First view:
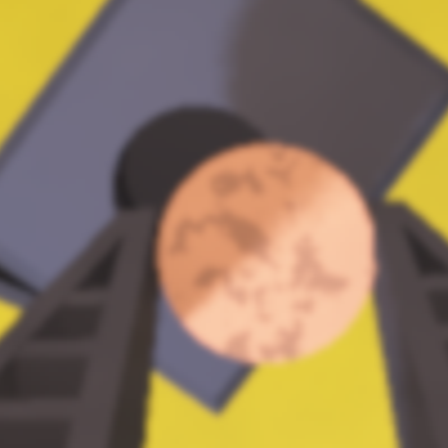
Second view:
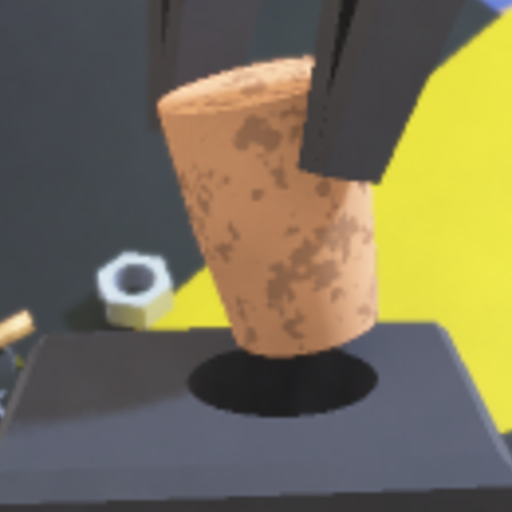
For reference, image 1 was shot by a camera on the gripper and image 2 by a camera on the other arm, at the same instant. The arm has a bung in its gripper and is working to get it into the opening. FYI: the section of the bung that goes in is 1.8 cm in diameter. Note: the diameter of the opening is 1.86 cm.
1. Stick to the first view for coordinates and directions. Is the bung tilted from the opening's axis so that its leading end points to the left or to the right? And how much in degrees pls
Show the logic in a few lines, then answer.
Leading end at (239, 258)
20 mm back along its center line: (260, 255)
If it were straight, that would be at (247, 294)
The difference has a component of 13.7 px to the right
At about 10.91 px/mm, that's 13.7 / 10.91 = 1.3 mm
Its tail end leans asin(1.3 / 20) = 4° that way, so its leading end points to the left
Answer: 4 deg left

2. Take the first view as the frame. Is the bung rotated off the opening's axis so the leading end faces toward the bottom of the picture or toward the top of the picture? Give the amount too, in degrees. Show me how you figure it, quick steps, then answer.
Leading end at (239, 258)
20 mm back along its center line: (260, 255)
If it were straight, that would be at (247, 294)
The difference has a component of 39.0 px toward the top of the picture
At about 10.73 px/mm, that's 39.0 / 10.73 = 3.6 mm
Its tail end leans asin(3.6 / 20) = 10° that way, so its leading end points toward the bottom of the picture
Answer: 10 deg down

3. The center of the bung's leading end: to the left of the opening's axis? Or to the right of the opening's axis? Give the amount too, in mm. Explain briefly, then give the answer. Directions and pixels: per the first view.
Leading end at (239, 258), opening at (197, 190)
Gap along the axis ≈ 2.9 mm
Pushed straight in, it lands at (238, 254)
Its miss has a component of 41.7 px to the right
Scale that way ≈ 9.22 px/mm
Offset = 41.7 / 9.22 = 4.5 mm
Answer: 4.5 mm right

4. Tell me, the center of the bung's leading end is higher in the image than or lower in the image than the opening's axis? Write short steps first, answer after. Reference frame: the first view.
Leading end at (239, 258), opening at (197, 190)
Gap along the axis ≈ 2.9 mm
Pushed straight in, it lands at (238, 254)
Its miss has a component of 64.1 px toward the bottom of the picture
Scale that way ≈ 9.12 px/mm
Offset = 64.1 / 9.12 = 7.0 mm
Answer: Lower
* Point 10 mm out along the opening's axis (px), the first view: (197, 201)
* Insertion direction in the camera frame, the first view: [-0.02, -0.07, 1.00]
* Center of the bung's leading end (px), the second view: (306, 322)
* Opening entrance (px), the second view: (282, 378)
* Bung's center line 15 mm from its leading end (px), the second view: (277, 185)
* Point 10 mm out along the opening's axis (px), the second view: (280, 280)
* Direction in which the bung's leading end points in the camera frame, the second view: [0.22, 0.86, 0.47]
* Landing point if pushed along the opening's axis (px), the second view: (307, 348)
